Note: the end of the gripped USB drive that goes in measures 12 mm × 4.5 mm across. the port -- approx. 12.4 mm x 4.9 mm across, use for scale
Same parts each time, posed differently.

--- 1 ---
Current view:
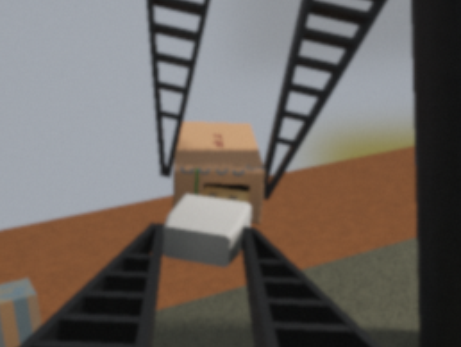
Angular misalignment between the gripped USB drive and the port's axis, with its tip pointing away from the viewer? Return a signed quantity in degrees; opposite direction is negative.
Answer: 3
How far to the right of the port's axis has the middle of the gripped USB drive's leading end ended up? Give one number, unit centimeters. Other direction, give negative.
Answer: 0.01
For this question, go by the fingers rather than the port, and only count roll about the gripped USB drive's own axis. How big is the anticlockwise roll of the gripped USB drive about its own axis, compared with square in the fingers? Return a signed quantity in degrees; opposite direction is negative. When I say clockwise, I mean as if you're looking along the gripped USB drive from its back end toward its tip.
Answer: 0

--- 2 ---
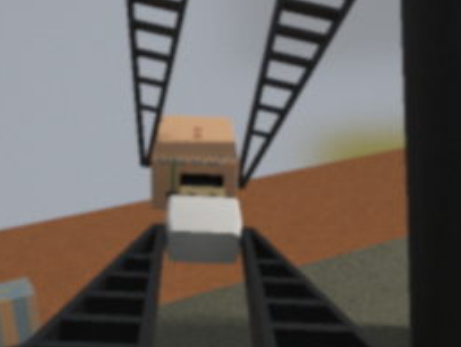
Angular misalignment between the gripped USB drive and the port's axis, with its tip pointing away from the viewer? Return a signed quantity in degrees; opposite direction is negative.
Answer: 0
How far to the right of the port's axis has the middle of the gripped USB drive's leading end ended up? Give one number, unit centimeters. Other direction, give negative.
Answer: 0.00
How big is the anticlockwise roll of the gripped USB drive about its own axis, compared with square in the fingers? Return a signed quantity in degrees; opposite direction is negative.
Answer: 0

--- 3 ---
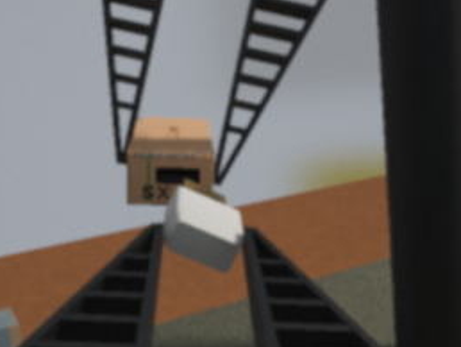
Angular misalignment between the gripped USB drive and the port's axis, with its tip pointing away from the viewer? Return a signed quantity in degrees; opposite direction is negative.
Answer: -3
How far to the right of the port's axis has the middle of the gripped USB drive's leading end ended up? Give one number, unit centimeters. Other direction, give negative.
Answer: 0.64
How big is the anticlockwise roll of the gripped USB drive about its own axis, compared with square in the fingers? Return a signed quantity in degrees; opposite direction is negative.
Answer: -22

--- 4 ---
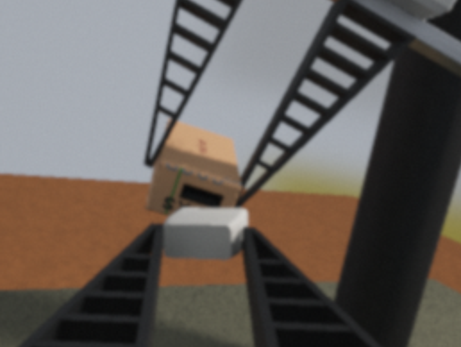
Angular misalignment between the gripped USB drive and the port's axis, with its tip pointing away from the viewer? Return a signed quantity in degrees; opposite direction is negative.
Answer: 14
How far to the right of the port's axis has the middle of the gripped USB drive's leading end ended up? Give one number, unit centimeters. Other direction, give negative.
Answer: 0.54
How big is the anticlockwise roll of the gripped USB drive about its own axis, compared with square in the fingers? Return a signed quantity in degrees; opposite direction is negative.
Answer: 4

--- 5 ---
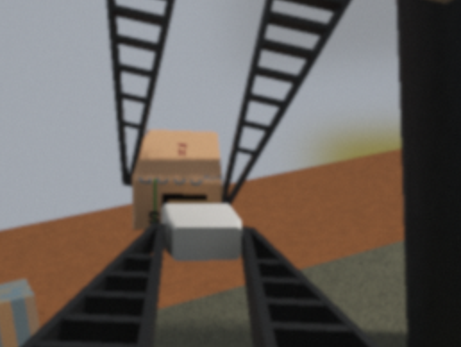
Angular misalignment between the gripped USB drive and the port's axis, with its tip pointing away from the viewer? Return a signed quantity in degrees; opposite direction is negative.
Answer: 9
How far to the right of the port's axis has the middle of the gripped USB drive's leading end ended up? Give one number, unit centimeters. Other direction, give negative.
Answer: 0.16
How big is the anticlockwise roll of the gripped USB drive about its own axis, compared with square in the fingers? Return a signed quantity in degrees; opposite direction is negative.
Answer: 1
